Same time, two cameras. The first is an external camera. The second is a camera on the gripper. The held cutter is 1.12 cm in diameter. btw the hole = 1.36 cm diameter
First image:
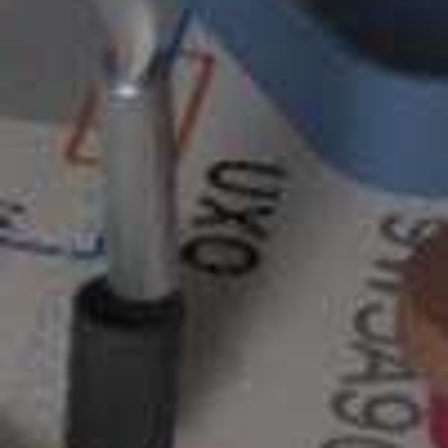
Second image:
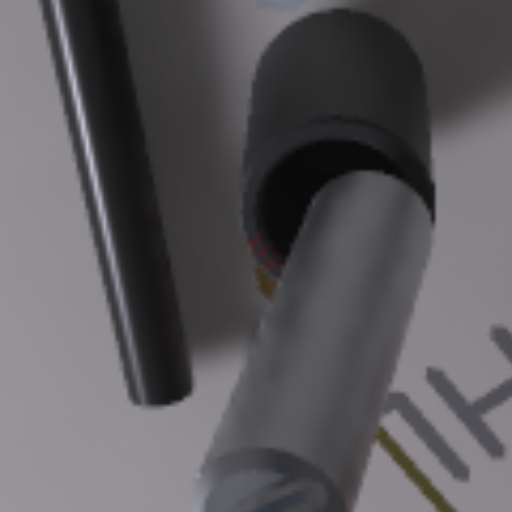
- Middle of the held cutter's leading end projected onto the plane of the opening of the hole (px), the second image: (371, 211)
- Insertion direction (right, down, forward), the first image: [-0.01, 0.76, 0.65]
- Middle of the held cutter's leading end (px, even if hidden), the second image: (371, 225)

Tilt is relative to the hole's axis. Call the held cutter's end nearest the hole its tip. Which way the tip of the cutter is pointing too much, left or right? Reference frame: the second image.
It points too much to the right.

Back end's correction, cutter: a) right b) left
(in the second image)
a
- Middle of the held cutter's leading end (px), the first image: (144, 280)

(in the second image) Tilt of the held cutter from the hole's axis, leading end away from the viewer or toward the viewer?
Toward

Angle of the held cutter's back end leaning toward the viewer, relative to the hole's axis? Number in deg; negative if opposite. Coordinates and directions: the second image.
-3
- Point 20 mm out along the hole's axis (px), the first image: (136, 195)
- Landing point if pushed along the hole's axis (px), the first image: (143, 294)
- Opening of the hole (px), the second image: (336, 213)
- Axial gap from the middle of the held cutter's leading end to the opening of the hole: 2.7 mm
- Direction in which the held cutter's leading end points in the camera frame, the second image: [0.19, -0.62, 0.76]
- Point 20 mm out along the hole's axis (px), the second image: (334, 319)
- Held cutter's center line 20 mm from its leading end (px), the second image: (330, 342)
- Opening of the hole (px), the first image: (129, 302)
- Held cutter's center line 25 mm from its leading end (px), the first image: (138, 161)

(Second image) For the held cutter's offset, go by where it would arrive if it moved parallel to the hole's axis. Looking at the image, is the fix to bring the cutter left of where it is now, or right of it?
The fix is to bring it left.
